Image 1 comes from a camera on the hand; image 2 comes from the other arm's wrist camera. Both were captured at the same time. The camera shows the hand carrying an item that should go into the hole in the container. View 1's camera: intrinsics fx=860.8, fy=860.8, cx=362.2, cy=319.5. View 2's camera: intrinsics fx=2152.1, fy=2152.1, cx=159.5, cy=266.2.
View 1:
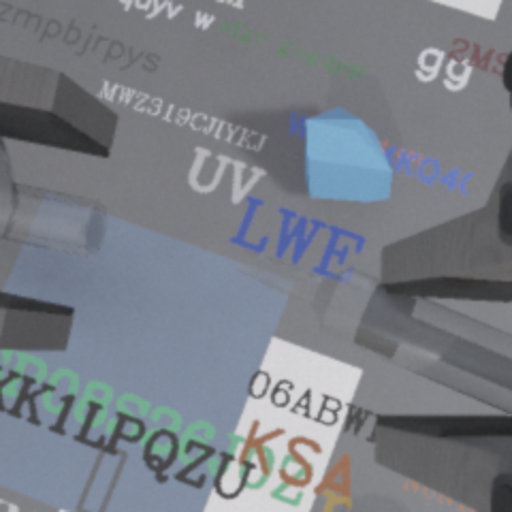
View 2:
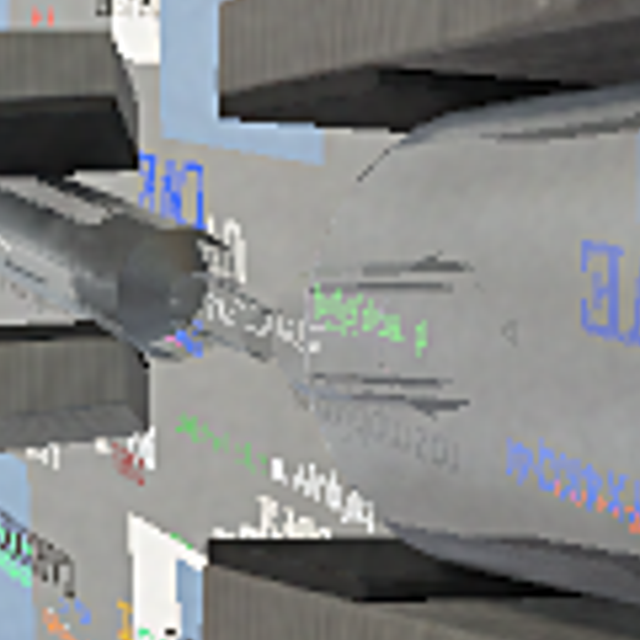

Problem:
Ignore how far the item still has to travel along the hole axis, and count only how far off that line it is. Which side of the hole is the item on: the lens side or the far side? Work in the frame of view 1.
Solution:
the far side

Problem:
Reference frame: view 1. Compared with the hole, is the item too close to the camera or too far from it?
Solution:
Too far

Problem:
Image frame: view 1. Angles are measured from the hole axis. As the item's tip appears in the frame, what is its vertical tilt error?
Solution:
Tip tilted up

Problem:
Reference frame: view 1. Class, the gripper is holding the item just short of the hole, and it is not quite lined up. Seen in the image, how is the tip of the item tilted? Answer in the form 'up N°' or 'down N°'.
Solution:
up 11°

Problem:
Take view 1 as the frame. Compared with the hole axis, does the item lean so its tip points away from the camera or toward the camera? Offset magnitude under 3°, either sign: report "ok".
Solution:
ok

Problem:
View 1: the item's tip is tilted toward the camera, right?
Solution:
no

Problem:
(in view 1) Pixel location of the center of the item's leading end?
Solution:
(243, 260)

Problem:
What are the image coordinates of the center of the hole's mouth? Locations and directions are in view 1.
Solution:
(95, 229)

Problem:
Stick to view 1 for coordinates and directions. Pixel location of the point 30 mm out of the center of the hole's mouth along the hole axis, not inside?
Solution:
(294, 270)

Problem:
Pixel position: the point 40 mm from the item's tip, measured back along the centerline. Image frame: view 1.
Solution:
(488, 364)

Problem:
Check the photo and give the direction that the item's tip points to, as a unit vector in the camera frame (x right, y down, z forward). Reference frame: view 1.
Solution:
[-0.91, -0.39, 0.11]

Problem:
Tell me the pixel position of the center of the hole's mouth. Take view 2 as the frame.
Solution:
(330, 332)

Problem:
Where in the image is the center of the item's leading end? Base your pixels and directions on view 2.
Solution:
(266, 334)

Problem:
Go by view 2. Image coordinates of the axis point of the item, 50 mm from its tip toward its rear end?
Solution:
(28, 224)

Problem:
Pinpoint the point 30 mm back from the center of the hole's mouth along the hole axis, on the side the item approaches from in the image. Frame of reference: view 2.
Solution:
(142, 326)

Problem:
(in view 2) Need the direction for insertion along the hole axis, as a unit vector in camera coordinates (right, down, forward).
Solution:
[0.40, -0.01, -0.92]

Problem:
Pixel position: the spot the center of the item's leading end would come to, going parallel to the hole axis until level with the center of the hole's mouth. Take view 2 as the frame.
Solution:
(413, 339)

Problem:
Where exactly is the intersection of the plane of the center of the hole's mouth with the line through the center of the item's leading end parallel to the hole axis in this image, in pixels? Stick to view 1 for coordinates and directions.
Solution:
(111, 232)
